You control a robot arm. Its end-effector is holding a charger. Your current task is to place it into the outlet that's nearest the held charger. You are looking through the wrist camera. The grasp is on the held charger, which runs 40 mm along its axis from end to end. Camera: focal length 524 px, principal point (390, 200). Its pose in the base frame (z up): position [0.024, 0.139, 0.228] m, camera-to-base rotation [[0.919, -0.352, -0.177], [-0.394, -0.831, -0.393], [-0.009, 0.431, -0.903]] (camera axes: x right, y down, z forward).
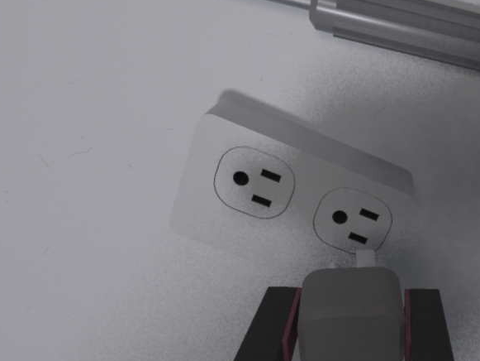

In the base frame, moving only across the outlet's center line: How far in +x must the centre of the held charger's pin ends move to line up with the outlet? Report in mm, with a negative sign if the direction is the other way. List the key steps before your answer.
Move right ≈ -1.9 mm, along [0.84, -0.54, 0.00]
Move away from the camera ≈ 4.9 mm, along [-0.54, -0.84, 0.00]
x: -1.9 × 0.84 + 4.9 × -0.54 = -4.2 mm
=> -4.2

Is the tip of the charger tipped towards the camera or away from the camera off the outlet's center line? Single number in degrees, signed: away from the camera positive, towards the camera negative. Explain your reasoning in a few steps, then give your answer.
Tip at (350, 266)
30 mm back along its center line: (352, 323)
If it were straight, that would be at (343, 320)
The difference has a component of 2.7 px away from the camera
At about 2.63 px/mm, that's 2.7 / 2.63 = 1.0 mm
Its back end leans asin(1.0 / 30) = 2° that way, so its tip points towards the camera
=> -2

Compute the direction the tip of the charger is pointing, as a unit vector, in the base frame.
[-0.06, 0.08, -0.99]

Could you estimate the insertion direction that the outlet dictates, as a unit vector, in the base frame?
[0.00, 0.00, -1.00]

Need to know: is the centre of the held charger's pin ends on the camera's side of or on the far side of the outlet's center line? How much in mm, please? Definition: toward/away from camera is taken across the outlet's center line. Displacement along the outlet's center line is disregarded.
camera's side, 4.9 mm

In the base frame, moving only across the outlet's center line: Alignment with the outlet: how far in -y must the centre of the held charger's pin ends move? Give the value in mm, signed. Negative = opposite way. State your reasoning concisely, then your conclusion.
Move right ≈ -1.9 mm, along [0.84, -0.54, 0.00]
Move away from the camera ≈ 4.9 mm, along [-0.54, -0.84, 0.00]
y: -1.9 × -0.54 + 4.9 × -0.84 = -3.1 mm
=> +3.1

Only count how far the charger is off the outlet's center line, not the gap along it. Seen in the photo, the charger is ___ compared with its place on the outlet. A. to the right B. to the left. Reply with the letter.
A

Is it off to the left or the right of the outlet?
right

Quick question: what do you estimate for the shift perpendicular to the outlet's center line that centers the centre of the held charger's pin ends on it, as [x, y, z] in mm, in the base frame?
[-4.2, -3.1, 0.0]

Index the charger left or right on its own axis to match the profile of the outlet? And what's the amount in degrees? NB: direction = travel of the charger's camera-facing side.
right, 23°

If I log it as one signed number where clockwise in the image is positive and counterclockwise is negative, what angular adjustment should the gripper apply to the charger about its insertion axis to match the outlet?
23°

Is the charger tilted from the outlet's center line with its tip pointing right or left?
left
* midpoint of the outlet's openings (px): (352, 222)
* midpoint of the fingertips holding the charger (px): (353, 300)
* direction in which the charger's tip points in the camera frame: [-0.08, -0.47, 0.88]
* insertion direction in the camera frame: [0.01, -0.43, 0.90]
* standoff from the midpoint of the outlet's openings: 42.0 mm
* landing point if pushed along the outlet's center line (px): (358, 213)
